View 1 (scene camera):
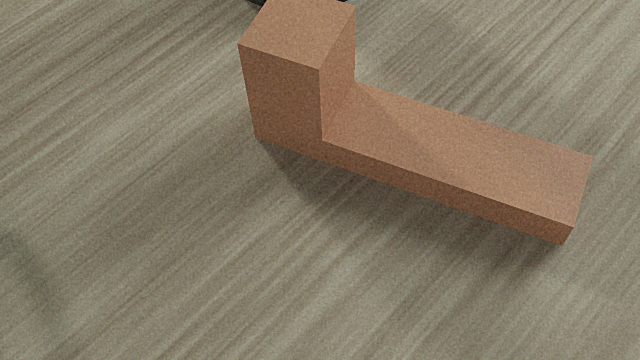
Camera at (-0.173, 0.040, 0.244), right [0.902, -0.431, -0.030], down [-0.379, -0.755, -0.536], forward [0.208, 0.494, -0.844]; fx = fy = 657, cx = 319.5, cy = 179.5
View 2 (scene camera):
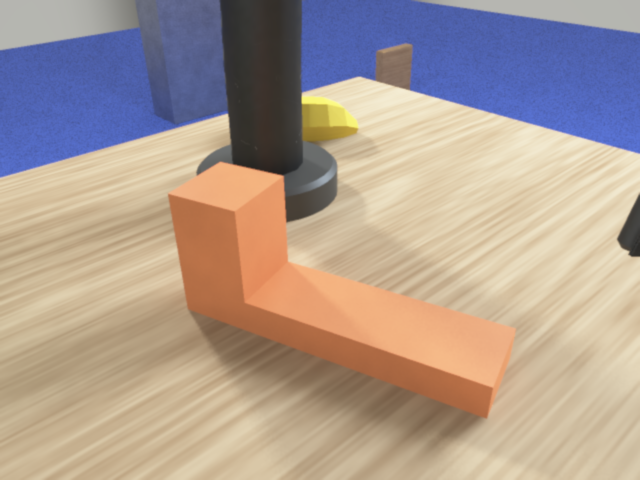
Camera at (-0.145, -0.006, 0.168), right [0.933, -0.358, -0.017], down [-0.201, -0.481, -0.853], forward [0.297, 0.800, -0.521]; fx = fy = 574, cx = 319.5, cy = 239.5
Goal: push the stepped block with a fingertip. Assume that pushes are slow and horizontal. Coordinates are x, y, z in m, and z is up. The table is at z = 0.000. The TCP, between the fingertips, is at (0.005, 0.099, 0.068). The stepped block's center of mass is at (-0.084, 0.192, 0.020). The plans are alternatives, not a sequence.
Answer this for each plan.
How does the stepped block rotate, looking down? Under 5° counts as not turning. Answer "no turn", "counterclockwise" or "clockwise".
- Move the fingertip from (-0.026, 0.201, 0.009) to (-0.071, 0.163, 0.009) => clockwise
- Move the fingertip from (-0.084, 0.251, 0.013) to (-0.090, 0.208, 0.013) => counterclockwise
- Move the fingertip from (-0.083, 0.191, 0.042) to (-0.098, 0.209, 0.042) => no turn
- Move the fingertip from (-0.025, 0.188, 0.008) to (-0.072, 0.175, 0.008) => clockwise
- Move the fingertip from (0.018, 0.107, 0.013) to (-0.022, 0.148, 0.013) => no turn
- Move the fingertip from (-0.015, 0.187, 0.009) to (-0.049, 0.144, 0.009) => clockwise
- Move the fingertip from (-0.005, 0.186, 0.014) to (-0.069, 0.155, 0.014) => clockwise
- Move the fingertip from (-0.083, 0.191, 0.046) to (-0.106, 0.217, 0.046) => no turn
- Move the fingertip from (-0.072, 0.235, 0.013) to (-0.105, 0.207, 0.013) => counterclockwise
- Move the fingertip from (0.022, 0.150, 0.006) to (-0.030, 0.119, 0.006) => clockwise
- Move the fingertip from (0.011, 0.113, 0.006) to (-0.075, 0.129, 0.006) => clockwise
